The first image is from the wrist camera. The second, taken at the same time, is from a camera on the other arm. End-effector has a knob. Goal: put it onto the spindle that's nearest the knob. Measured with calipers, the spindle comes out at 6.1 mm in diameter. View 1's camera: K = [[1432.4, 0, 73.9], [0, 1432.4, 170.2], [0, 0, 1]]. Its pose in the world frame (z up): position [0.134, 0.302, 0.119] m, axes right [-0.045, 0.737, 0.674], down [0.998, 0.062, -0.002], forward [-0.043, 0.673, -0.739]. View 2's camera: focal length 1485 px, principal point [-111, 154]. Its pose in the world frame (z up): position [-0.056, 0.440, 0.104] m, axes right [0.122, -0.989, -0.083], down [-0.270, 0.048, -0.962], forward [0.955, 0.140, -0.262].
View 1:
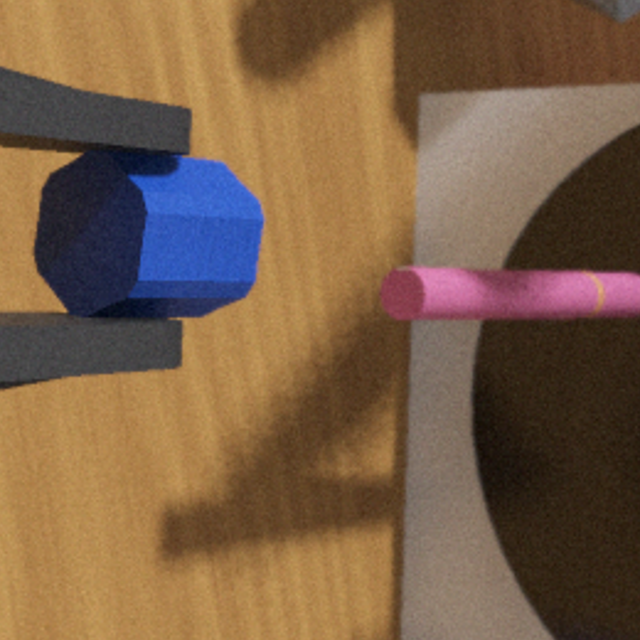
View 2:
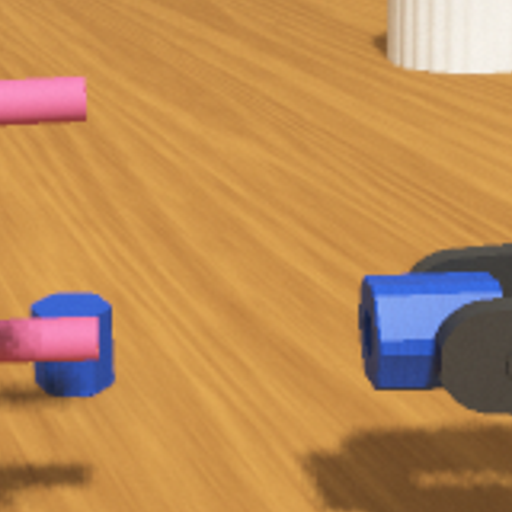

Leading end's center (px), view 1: [206, 238]
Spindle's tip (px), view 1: [402, 293]
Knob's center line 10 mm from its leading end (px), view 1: [133, 235]
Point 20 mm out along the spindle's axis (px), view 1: [292, 292]
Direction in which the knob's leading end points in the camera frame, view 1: [0.74, 0.06, 0.67]
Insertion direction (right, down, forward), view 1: [0.74, 0.06, 0.67]
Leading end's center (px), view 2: [368, 332]
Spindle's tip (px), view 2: [97, 338]
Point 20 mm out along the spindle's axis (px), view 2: [243, 334]
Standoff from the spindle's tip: 35.7 mm
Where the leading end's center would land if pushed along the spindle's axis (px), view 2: [97, 340]
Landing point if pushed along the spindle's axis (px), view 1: [417, 248]

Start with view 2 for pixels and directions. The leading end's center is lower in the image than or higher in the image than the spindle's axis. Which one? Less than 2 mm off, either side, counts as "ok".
ok

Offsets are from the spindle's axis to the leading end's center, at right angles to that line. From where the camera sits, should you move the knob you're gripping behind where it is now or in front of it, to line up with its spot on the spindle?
Behind

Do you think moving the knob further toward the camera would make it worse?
Yes

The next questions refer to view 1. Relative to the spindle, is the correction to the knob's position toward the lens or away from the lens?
Away from the lens
